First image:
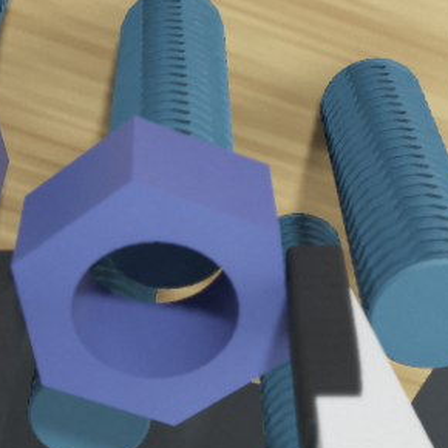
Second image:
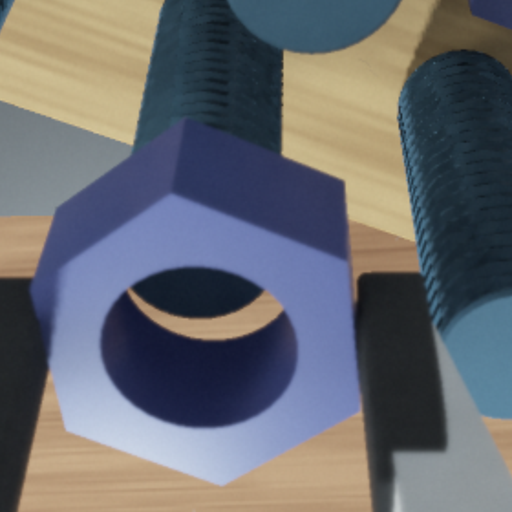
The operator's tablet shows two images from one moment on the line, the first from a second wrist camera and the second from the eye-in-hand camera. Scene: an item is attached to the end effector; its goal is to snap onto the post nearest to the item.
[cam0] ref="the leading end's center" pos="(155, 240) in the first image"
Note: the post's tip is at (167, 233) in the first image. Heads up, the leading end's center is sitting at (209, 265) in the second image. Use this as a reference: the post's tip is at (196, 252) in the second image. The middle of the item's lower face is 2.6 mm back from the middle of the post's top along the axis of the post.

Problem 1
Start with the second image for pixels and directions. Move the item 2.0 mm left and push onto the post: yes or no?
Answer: Yes. It's already straight, so go ahead.

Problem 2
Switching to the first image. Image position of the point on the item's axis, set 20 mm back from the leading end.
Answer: (155, 311)

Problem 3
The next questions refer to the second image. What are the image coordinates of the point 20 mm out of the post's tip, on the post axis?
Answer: (187, 335)

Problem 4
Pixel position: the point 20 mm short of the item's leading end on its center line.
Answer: (198, 349)

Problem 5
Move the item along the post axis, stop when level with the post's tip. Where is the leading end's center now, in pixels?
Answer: (210, 255)

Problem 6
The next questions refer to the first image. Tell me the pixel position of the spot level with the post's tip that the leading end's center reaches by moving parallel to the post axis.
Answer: (155, 231)

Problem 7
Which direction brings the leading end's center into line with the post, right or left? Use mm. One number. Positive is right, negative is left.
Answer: 2.0

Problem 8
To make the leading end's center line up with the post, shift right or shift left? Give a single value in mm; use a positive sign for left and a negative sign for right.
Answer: -2.0
